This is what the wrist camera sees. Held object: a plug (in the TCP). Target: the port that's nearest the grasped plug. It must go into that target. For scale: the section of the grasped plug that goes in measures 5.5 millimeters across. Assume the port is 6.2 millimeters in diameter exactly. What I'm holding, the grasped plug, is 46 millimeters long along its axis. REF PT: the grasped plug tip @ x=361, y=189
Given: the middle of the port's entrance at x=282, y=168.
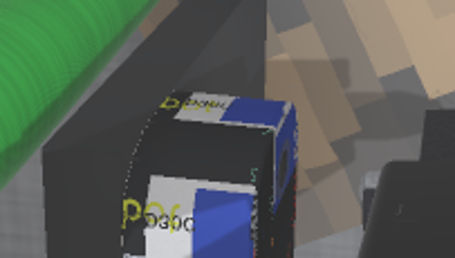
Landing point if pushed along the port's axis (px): x=275, y=180
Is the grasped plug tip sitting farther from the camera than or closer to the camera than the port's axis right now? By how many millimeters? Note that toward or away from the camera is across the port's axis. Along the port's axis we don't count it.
5 mm closer
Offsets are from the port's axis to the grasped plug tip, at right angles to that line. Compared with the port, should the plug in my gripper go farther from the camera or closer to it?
It should go farther from the camera.
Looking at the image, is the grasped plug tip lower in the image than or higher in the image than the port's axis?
Lower
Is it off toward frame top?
No
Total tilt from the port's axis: 6.7°
